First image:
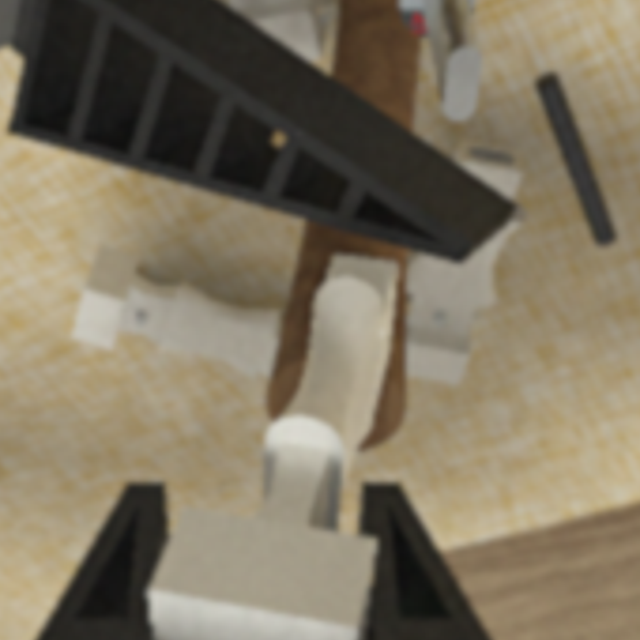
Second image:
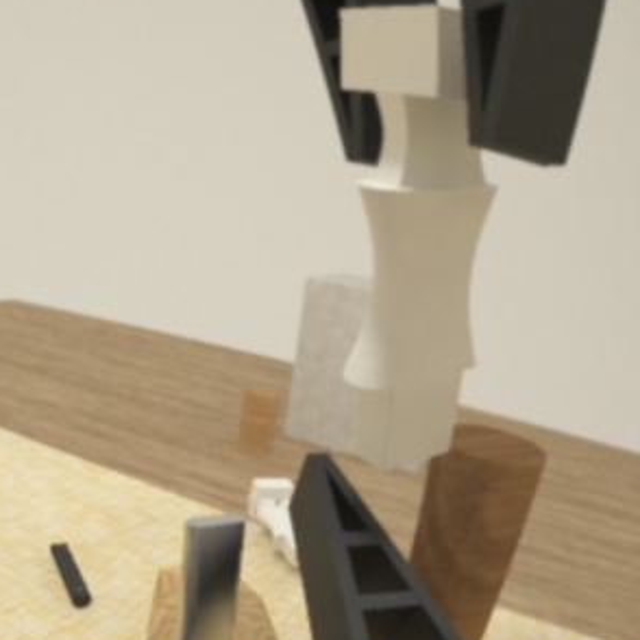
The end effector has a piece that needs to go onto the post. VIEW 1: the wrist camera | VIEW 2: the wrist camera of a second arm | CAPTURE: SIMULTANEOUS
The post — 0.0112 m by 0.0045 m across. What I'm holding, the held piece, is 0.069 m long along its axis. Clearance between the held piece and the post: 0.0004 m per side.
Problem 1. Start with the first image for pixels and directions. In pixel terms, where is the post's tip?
(462, 84)
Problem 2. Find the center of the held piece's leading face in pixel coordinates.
(362, 304)
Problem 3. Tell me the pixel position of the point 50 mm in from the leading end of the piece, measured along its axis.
(290, 544)
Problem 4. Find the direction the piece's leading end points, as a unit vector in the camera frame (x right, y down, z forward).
[0.22, -0.58, 0.79]
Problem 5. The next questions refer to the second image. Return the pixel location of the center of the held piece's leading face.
(400, 450)
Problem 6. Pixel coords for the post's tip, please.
(215, 519)
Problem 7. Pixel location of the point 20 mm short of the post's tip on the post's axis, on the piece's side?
(224, 401)
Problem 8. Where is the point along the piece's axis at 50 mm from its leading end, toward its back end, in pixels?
(434, 144)
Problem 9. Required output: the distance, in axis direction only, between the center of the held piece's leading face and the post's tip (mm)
13 mm
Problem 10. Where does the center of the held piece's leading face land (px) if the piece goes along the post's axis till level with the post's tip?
(390, 524)
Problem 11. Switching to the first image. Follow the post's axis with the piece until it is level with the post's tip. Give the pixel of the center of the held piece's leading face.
(357, 247)
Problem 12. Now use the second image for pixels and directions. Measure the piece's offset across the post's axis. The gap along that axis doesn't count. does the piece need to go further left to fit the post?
yes
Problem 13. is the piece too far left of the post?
no
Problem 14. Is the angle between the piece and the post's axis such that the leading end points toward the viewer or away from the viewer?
away
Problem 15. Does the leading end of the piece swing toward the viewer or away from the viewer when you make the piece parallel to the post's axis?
toward
